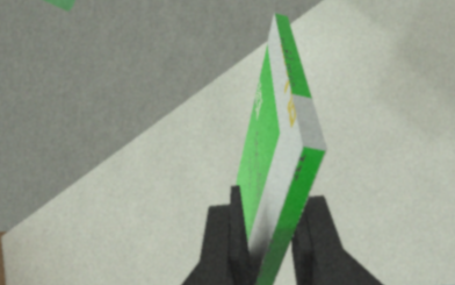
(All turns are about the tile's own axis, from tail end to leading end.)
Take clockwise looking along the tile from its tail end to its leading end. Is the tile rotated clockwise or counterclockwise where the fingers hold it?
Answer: Clockwise

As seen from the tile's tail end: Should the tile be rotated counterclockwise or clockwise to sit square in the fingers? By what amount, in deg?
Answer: Counterclockwise, 18 deg

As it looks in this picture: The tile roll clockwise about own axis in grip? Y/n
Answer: Yes

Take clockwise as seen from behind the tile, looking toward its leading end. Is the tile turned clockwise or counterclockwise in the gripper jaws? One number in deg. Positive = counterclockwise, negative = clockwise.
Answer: -18
